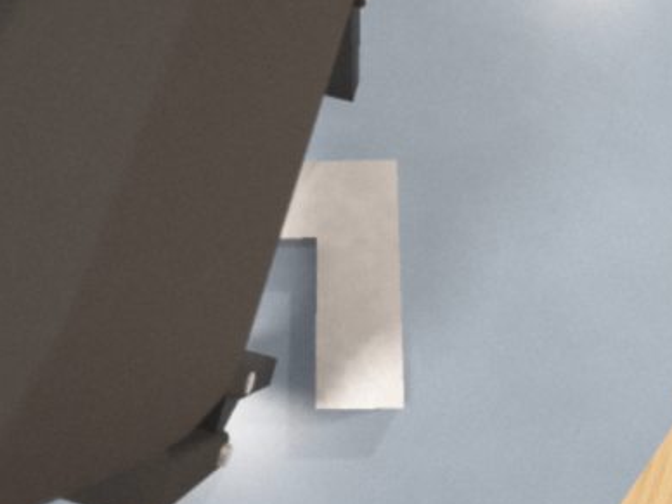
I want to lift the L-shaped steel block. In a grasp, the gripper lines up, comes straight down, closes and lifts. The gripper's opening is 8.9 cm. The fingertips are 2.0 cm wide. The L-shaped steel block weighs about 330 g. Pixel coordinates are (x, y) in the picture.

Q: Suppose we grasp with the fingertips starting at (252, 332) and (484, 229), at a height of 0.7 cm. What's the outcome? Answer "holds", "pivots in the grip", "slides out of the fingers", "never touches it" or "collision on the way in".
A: holds
